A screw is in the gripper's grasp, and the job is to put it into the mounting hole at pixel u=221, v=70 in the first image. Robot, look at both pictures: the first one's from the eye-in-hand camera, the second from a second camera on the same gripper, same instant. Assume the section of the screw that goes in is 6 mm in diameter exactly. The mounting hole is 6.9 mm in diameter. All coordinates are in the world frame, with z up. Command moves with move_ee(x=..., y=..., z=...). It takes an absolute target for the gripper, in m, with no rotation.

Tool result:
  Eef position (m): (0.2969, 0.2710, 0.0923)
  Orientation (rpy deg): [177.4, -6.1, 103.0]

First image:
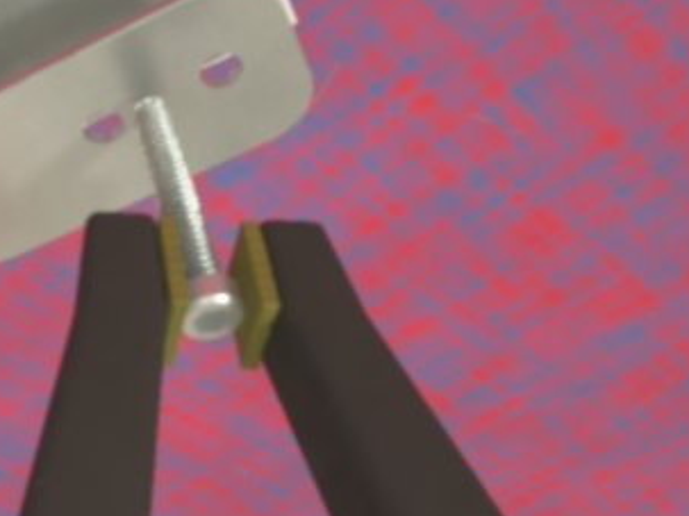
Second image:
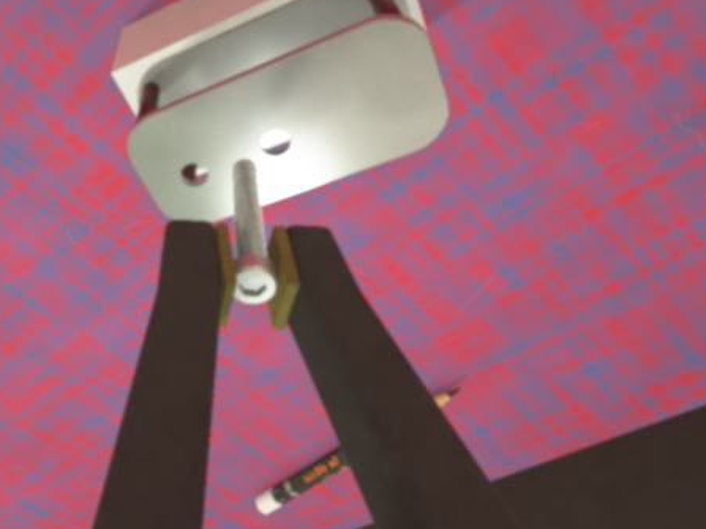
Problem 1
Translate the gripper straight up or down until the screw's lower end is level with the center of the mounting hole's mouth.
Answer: move_ee(x=0.2969, y=0.2710, z=0.0892)
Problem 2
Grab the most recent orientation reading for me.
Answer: [177.4, -6.1, 103.0]
